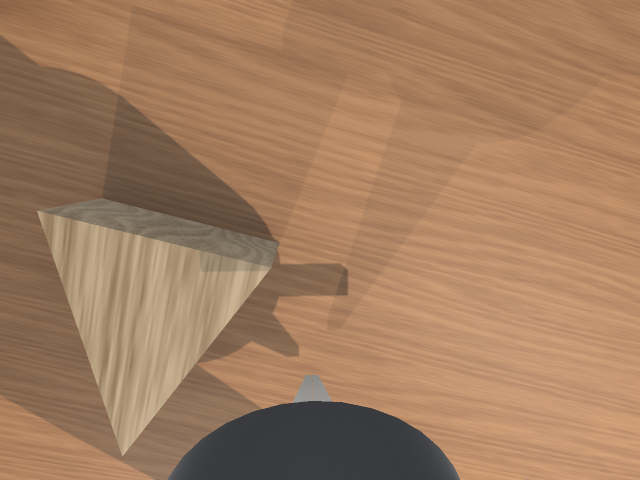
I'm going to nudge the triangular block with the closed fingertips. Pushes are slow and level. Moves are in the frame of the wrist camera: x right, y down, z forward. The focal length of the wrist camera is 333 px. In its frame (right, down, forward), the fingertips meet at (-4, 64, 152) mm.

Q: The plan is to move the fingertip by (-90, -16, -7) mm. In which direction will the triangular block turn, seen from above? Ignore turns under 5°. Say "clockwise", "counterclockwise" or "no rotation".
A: clockwise
